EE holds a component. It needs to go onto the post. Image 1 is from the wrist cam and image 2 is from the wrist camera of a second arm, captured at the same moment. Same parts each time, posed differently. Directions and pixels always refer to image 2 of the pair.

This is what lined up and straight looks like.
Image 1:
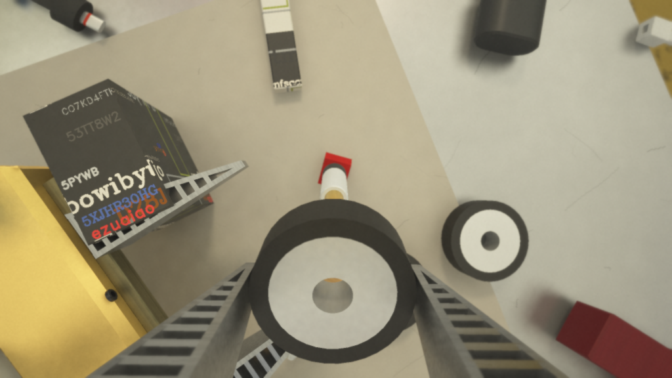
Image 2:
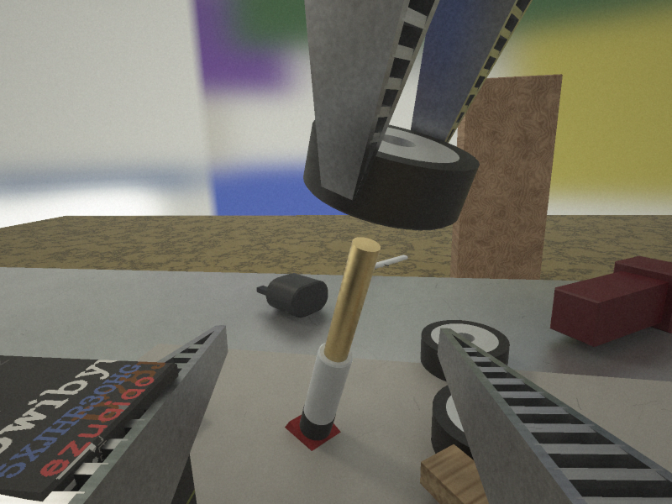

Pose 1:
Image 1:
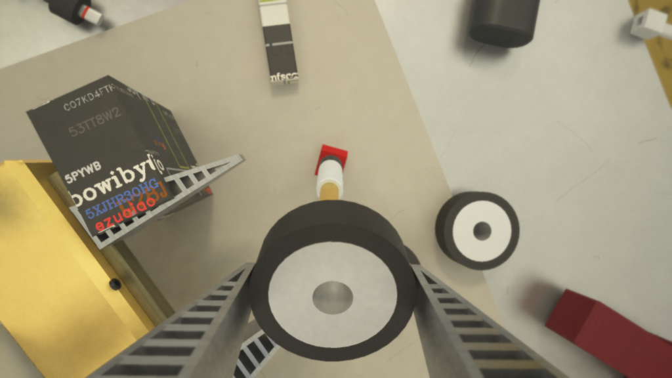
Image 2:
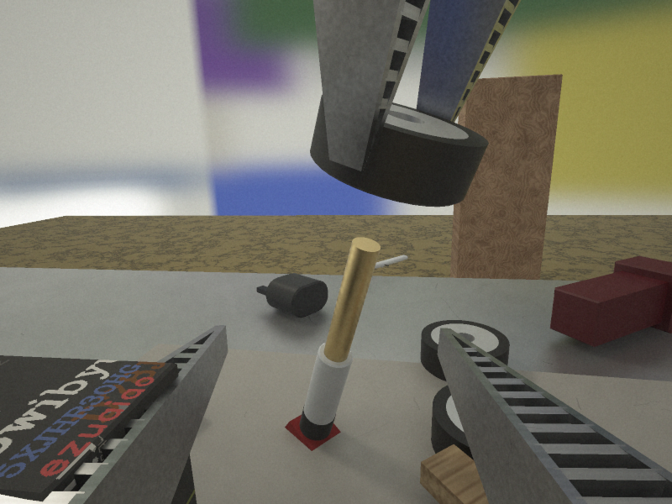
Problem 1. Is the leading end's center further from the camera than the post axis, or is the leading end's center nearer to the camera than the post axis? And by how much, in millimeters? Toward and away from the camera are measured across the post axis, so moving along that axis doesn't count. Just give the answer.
Further, 2 mm
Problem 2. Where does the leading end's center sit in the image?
(387, 172)

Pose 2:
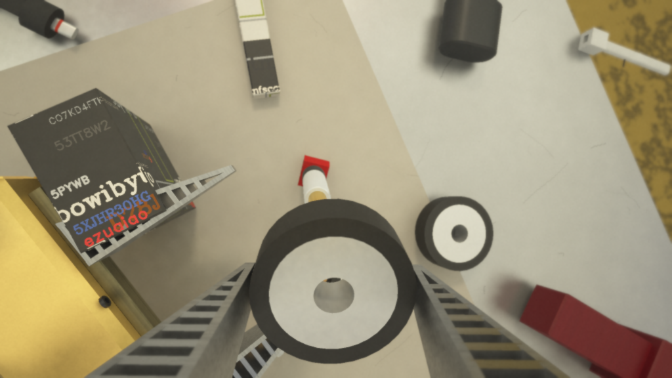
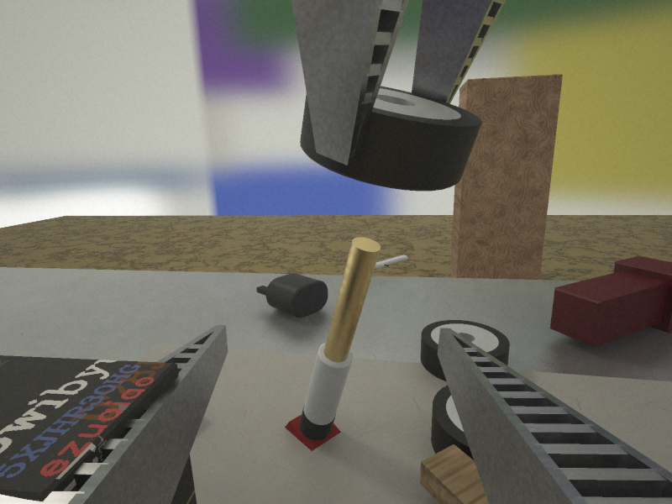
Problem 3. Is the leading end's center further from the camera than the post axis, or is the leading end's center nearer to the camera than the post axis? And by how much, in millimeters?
Further, 1 mm
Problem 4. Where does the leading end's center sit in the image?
(380, 158)
